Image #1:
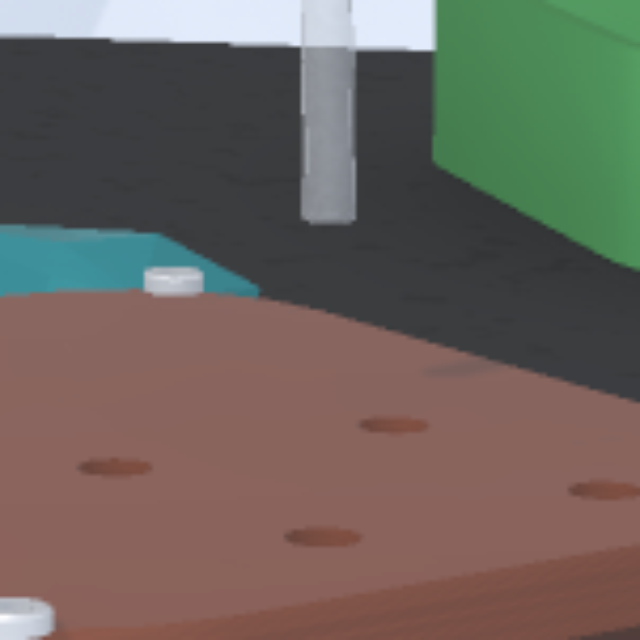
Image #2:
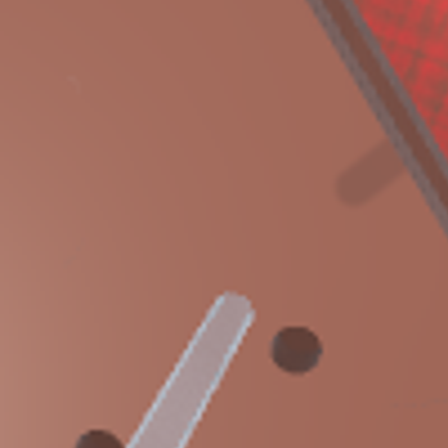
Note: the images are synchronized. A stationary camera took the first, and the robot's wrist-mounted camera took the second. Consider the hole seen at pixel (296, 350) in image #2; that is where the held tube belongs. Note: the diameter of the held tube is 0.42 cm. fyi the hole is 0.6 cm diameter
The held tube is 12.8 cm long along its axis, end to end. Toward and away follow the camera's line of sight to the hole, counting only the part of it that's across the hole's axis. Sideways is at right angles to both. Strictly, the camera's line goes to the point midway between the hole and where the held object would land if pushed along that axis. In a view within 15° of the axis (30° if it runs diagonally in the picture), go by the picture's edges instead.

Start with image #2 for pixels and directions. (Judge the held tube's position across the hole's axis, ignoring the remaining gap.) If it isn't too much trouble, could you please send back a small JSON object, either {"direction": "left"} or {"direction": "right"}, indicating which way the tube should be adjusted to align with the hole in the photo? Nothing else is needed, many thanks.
{"direction": "right"}
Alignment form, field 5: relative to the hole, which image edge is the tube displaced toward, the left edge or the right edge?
Left edge
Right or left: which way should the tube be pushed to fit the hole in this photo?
It should be pushed to the right.
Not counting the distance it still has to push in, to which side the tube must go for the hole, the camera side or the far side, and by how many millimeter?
To the far side, 8 mm.
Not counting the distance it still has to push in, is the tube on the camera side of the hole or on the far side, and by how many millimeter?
On the camera side, 8 mm.
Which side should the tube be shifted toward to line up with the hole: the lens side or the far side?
the far side
